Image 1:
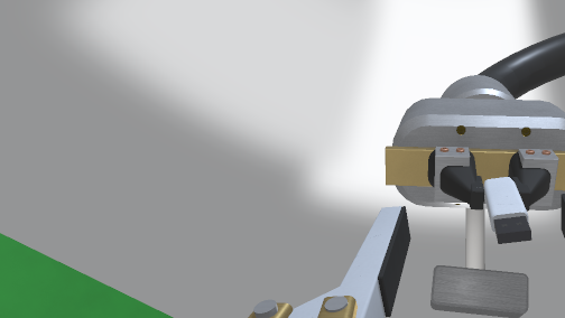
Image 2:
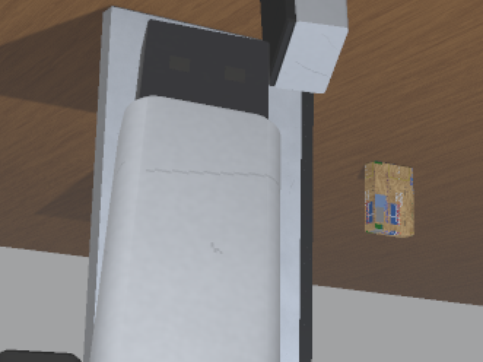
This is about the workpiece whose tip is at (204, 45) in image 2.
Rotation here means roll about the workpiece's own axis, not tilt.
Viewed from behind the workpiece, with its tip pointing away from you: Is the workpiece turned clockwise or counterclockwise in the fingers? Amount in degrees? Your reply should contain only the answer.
clockwise, 9.7°
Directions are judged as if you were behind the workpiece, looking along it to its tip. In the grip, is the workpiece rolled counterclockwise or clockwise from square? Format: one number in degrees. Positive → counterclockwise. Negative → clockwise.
-9.7
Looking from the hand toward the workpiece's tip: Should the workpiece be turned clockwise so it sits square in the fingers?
no
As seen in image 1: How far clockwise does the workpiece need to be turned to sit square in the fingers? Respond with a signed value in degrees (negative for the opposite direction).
9.7
